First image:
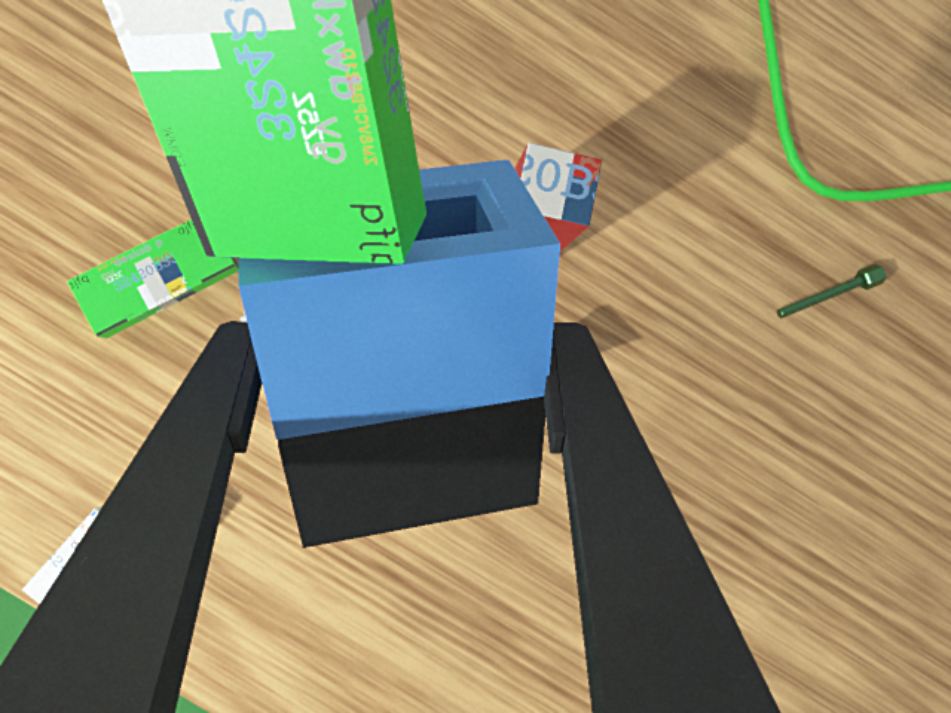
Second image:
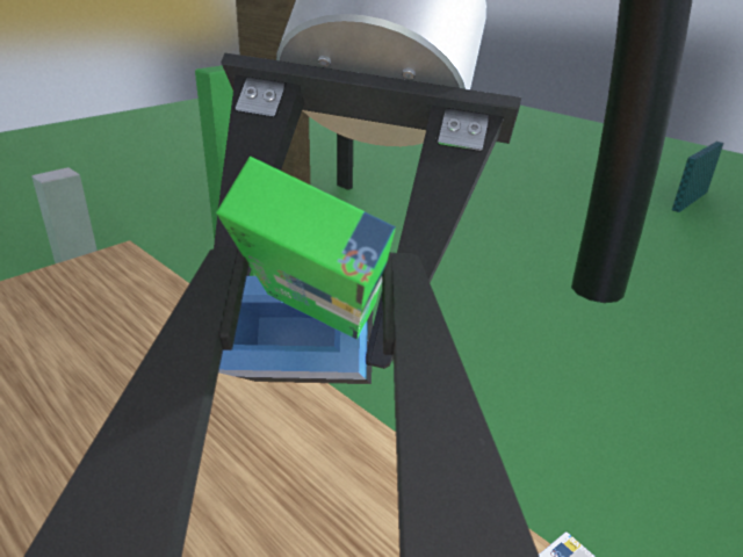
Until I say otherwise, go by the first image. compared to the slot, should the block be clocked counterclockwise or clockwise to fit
counterclockwise

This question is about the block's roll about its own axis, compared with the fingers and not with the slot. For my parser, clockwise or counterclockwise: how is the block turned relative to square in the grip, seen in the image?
clockwise

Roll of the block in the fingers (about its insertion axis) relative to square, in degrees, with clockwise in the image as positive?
25.2°

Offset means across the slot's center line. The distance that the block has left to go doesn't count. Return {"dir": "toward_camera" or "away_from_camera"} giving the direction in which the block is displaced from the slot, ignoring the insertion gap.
{"dir": "toward_camera"}

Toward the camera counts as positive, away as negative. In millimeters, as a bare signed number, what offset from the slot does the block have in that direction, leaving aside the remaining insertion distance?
7.9

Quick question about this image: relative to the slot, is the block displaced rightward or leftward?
It's displaced leftward.

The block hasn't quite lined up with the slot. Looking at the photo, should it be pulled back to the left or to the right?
It should be pulled back to the right.

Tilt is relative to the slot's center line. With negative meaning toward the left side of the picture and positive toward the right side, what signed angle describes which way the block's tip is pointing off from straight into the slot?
+6.0°

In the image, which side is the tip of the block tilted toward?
Right

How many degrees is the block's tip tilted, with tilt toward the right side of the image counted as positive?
6.0°
